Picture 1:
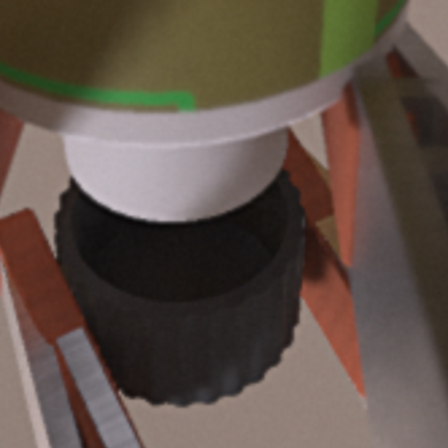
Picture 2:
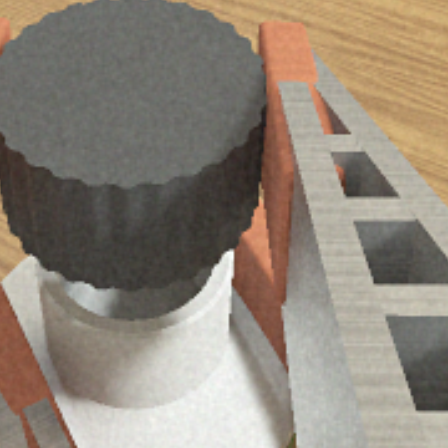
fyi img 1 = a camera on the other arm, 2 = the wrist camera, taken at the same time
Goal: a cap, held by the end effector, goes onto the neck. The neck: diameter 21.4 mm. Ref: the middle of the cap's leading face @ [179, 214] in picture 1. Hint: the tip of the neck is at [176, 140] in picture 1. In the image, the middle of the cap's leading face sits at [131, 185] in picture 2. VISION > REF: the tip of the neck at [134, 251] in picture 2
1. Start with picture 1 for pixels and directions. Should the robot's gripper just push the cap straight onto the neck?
Yes. It's lined up and straight, so slide it straight on.
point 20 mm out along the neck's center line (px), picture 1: [182, 276]
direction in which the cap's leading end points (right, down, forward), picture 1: [0.00, -0.81, -0.59]
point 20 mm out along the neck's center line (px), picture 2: [130, 118]
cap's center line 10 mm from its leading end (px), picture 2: [129, 114]
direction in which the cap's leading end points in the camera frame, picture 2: [-0.03, 0.76, 0.65]
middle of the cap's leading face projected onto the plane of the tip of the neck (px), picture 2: [134, 250]
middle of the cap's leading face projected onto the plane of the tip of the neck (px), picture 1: [177, 139]
